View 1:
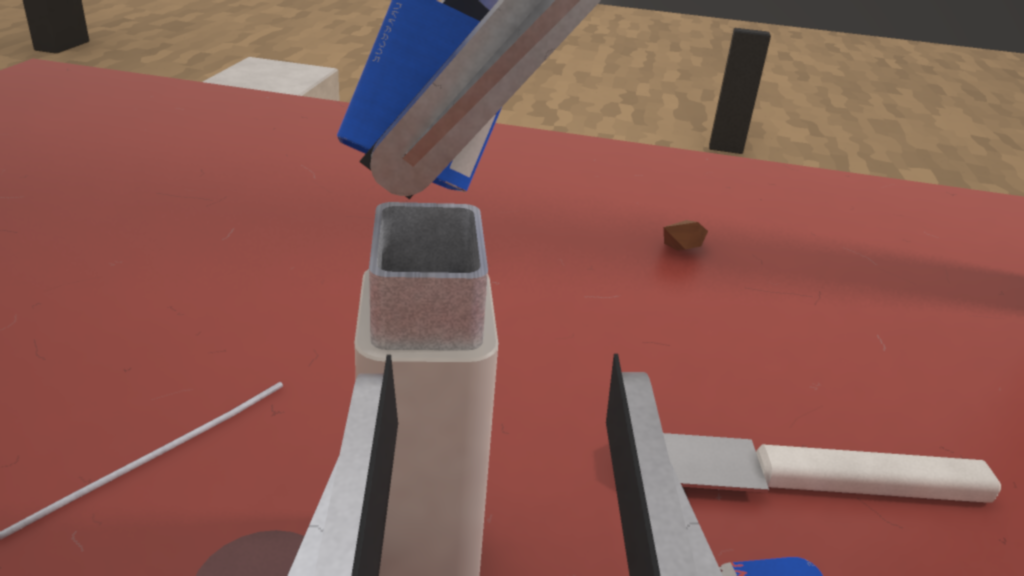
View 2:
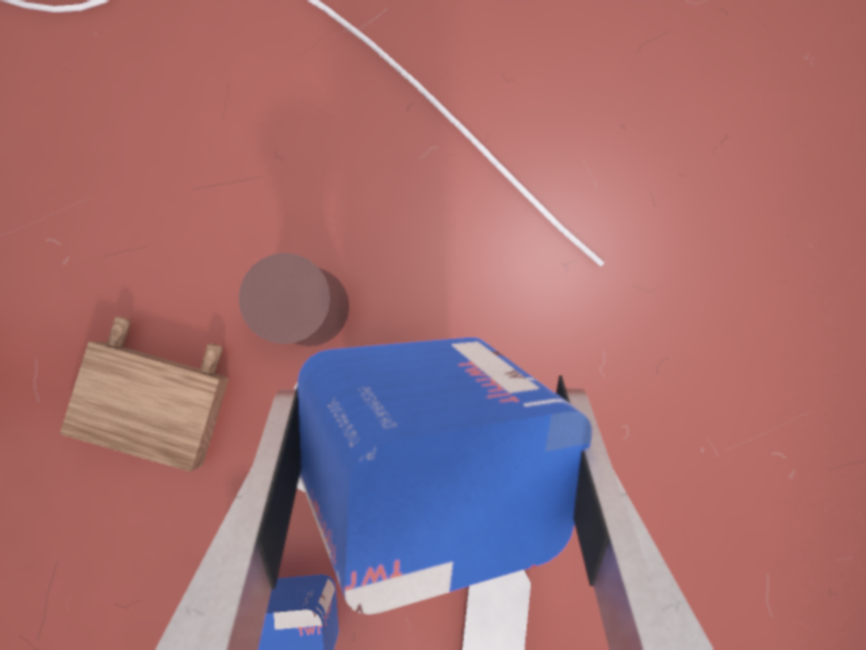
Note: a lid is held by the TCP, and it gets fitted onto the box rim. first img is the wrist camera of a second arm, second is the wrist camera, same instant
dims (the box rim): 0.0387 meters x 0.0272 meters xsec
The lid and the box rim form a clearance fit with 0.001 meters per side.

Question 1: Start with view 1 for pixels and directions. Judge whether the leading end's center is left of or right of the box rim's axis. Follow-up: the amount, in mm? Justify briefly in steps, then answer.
Leading end at x=398, y=165, box rim at x=428, y=237
Gap along the axis ≈ 15.8 mm
Pushed straight on, it lands at x=398, y=223
Its miss has a component of 30.3 px left
Scale that way ≈ 4.04 px/mm
Offset = 30.3 / 4.04 = 7.5 mm
=> 7.5 mm left
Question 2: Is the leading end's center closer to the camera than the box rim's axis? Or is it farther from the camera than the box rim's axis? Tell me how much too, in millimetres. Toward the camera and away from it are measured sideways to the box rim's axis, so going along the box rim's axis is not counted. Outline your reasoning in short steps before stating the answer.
Leading end at x=398, y=165, box rim at x=428, y=237
Gap along the axis ≈ 15.8 mm
Pushed straight on, it lands at x=398, y=223
Its miss has a component of 12.7 px farther from the camera
Scale that way ≈ 1.86 px/mm
Offset = 12.7 / 1.86 = 6.8 mm
=> 6.8 mm farther
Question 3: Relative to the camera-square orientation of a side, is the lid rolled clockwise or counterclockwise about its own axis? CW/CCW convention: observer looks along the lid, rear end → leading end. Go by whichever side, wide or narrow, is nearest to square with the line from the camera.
counterclockwise
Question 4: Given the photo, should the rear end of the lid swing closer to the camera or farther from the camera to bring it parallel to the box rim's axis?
closer
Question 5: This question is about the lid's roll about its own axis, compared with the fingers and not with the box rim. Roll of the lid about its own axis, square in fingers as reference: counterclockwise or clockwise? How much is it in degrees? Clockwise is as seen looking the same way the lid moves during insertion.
5 deg clockwise
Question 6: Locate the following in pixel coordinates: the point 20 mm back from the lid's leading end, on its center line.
x=430, y=88
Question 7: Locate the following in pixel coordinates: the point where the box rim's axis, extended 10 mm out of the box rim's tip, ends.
x=429, y=200
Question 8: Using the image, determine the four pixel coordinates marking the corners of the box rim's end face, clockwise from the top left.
x=376, y=201, x=479, y=204, x=489, y=278, x=367, y=276
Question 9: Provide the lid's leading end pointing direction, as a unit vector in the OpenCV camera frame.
[-0.39, 0.92, 0.05]
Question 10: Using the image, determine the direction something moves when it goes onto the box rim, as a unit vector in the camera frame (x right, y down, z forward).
[-0.07, 0.85, 0.51]
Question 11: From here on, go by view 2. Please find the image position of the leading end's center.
x=398, y=410
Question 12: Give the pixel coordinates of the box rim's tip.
x=373, y=434
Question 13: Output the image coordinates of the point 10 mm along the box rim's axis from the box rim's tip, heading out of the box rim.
x=369, y=441
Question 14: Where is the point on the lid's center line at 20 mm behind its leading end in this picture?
x=437, y=461
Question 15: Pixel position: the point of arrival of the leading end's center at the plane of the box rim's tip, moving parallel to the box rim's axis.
x=401, y=402
